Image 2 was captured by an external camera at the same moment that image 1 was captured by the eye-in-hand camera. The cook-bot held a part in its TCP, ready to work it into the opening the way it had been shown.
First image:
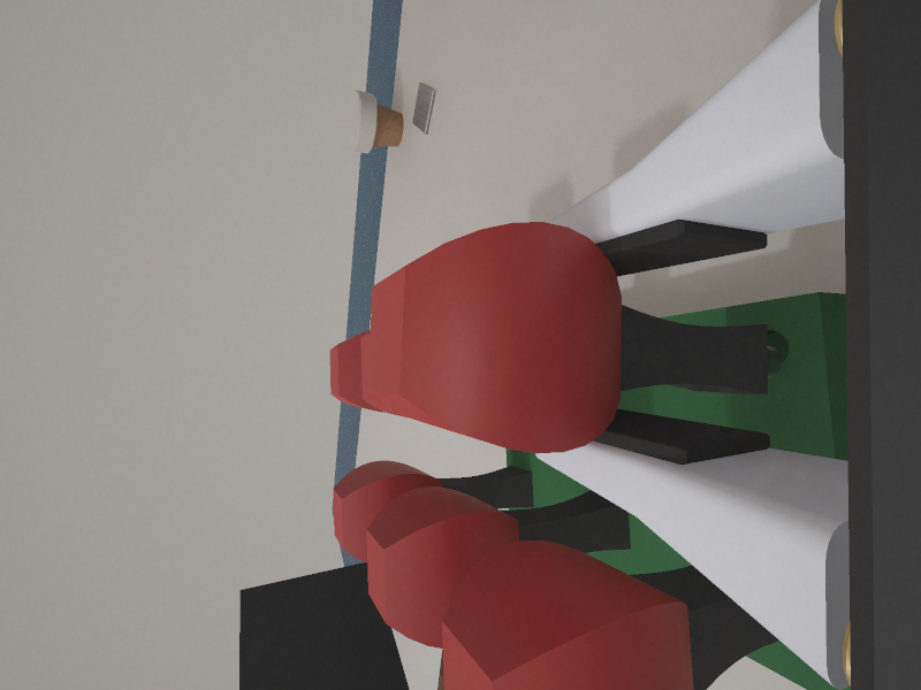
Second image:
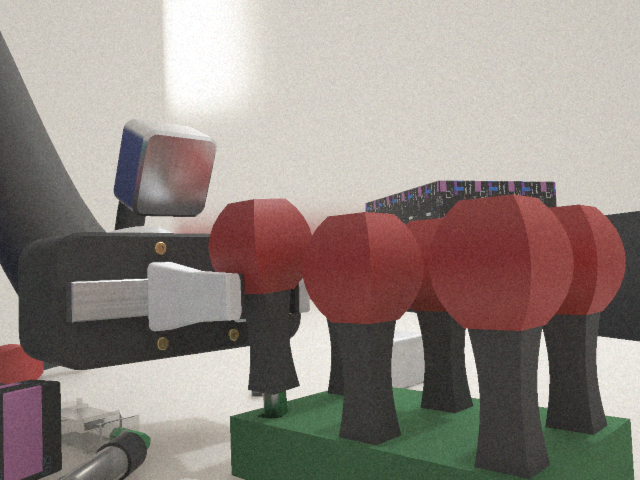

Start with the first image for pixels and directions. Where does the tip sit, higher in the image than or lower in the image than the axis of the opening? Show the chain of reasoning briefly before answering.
Tip at [757, 362], opening at [759, 348]
Gap along the axis ≈ 0.4 mm
Pushed straight in, it lands at [758, 362]
Its miss has a component of 13.8 px toward the bottom of the picture
Scale that way ≈ 4.96 px/mm
Offset = 13.8 / 4.96 = 2.8 mm
=> lower
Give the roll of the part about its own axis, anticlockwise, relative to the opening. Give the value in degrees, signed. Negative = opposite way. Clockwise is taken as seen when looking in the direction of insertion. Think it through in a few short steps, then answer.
Across its tip, its midline runs from [757, 346] to [757, 377]
Matched to the opening, that would run from [756, 346] to [758, 377]
So it's rolled about 2° clockwise
=> -2
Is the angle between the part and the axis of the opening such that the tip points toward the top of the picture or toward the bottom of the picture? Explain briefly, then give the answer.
Tip at [757, 362]
50 mm back along its center line: [556, 347]
If it were straight, that would be at [556, 371]
The difference has a component of 24.1 px toward the top of the picture
At about 6.5 px/mm, that's 24.1 / 6.5 = 3.7 mm
Its rear end leans asin(3.7 / 50) = 4° that way, so its tip points toward the bottom of the picture
=> down
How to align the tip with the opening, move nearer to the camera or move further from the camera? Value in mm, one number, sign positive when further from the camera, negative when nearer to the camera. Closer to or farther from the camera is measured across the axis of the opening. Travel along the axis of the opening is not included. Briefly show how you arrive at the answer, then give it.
The first image: tip at [757, 362], opening at [759, 348]
The second image: tip at [276, 412], opening at [269, 415]
Let g be the gap along the axis, d the offset away from the first image's camera, and s the offset downward in the first image
s ≈ 2.8 mm
In the first image it looks 0.5 mm out along the axis: 0.51 g + 0.86 d - 0.02 s = 0.5
In the second image it looks 0.7 mm out along the axis: 0.97 g - 0.18 d + 0.15 s = 0.7
Solving: g = 0.4 mm, d = 0.4 mm
=> -0.4
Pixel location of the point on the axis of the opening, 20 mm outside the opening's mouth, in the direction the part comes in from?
[692, 349]
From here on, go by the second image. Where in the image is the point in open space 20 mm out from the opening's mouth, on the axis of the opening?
[267, 359]
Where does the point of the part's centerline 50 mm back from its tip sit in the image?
[263, 275]
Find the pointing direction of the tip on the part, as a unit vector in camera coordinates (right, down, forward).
[0.09, 1.00, 0.00]
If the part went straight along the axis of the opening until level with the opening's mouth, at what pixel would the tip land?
[276, 413]
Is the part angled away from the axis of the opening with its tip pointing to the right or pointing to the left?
right
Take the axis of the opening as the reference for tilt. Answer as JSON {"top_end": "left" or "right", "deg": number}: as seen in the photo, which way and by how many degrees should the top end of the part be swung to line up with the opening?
{"top_end": "right", "deg": 3}
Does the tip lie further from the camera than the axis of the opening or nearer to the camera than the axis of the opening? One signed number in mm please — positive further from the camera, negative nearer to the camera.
1.5
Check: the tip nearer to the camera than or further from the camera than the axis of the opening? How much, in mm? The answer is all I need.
further, 1.5 mm
